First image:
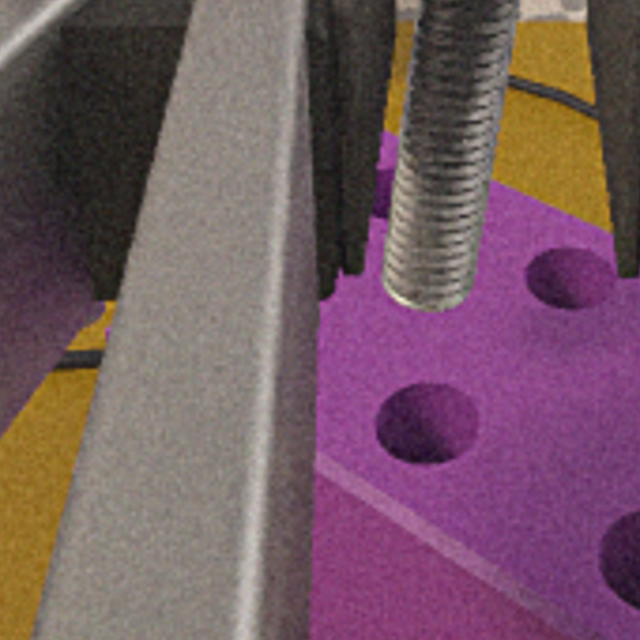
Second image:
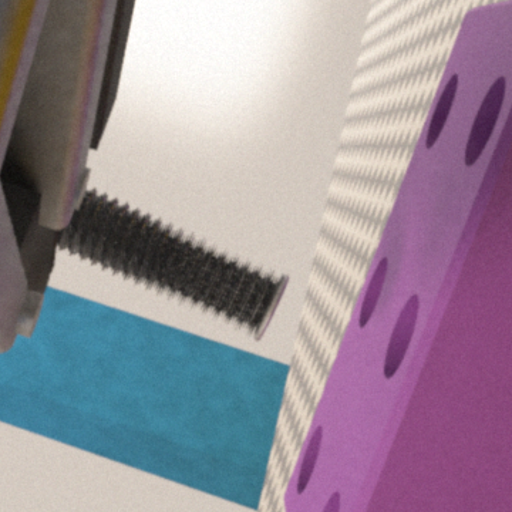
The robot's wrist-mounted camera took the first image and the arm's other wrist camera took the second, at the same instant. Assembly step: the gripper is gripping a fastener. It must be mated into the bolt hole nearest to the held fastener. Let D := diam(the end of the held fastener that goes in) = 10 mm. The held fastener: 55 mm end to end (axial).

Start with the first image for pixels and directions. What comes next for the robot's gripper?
Swing the fastener's tail end 7° left, pivoting on its leading end. Move the fastener 3.6 mm to the near side. Then slide it straight in.
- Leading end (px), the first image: (426, 281)
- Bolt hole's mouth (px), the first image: (427, 422)
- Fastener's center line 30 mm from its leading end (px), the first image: (464, 34)
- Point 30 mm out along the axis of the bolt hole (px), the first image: (424, 188)
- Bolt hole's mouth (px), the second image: (401, 336)
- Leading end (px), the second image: (274, 309)
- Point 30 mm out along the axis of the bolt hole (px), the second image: (171, 263)
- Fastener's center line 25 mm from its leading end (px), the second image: (100, 230)
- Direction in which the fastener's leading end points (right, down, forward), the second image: [0.89, 0.42, -0.18]
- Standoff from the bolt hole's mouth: 15.5 mm
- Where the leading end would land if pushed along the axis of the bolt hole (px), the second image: (391, 346)
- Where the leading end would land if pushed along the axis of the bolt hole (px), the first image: (428, 396)
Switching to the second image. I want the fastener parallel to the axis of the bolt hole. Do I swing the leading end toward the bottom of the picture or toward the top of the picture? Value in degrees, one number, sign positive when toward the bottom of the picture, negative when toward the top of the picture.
-7
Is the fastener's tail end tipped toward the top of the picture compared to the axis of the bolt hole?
Yes
